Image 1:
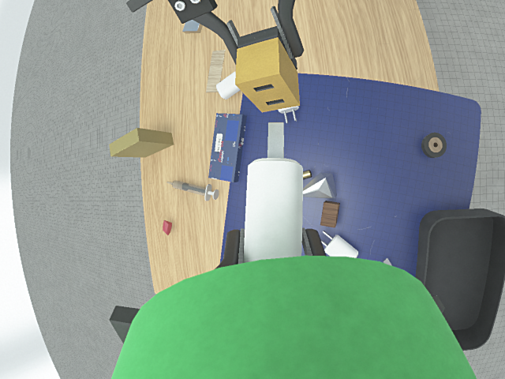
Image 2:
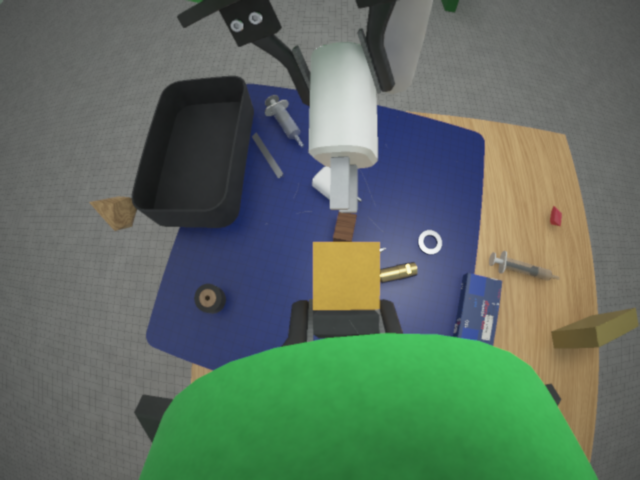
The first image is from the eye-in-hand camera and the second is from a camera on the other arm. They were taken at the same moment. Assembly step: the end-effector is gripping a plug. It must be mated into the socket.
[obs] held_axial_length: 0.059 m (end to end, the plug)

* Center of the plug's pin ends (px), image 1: [276, 129]
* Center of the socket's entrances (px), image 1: [269, 95]
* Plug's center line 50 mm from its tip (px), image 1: [273, 245]
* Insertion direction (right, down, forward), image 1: [0.02, -0.98, 0.19]
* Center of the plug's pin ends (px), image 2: [344, 211]
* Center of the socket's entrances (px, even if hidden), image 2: [343, 242]
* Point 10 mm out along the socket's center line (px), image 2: [343, 211]
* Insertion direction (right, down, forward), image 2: [0.00, 1.00, -0.03]
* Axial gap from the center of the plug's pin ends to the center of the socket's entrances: 11.3 mm
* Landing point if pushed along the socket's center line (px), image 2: [344, 243]
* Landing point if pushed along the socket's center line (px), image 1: [276, 106]

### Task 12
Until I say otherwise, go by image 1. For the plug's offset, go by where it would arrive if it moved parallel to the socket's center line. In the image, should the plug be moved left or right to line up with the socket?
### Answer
Left

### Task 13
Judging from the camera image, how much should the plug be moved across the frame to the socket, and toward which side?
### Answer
2.8 mm toward the left

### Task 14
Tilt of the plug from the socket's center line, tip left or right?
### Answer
Right

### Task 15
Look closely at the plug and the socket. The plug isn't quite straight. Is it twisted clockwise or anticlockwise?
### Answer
clockwise

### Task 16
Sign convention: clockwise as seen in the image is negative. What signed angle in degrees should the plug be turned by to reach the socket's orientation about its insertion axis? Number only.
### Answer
18

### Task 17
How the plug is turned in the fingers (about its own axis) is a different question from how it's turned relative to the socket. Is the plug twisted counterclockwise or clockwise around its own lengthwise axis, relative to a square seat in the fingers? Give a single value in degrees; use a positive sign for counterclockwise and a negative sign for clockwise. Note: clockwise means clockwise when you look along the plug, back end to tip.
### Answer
+7

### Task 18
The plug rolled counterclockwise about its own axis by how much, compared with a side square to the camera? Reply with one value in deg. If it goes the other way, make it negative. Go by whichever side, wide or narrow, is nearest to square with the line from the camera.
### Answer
+3

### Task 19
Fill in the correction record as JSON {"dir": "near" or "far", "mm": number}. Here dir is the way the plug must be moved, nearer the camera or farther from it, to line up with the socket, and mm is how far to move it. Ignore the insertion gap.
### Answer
{"dir": "near", "mm": 10.3}

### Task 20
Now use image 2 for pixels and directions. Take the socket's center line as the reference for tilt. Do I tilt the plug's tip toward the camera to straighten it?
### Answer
Yes.

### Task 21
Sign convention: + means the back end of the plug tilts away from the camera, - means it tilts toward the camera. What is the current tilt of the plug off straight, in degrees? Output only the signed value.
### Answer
-2
